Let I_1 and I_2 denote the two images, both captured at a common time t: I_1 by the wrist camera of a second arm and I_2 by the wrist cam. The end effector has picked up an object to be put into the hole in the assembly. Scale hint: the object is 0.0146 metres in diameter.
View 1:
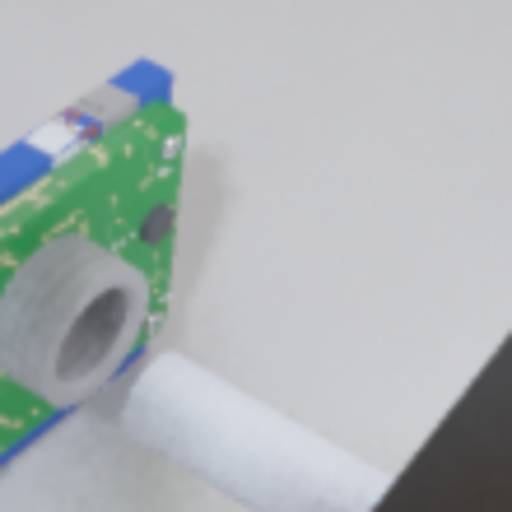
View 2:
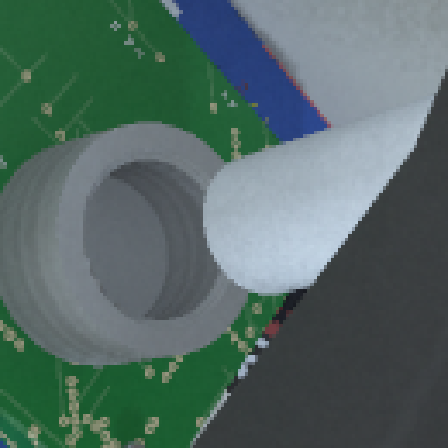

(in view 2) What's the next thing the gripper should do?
Tilt the object's back end 2.5 degrees toward the bottom of the picture, pivoting on its leading end. Shift the object 2.2 mm to the near side. Then slide it straight in.
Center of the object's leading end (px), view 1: (151, 393)
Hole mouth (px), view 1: (96, 338)
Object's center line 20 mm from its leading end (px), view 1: (259, 457)
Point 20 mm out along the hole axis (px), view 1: (196, 403)
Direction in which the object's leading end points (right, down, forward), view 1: [-0.73, -0.47, 0.49]
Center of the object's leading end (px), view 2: (263, 225)
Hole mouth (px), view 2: (163, 238)
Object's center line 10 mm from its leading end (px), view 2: (327, 206)
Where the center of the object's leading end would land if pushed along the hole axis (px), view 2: (181, 242)
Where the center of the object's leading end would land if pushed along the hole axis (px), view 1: (87, 351)
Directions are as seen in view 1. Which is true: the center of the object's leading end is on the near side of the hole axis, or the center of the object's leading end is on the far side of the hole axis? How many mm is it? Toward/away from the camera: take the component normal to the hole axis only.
0.2 mm to the near side
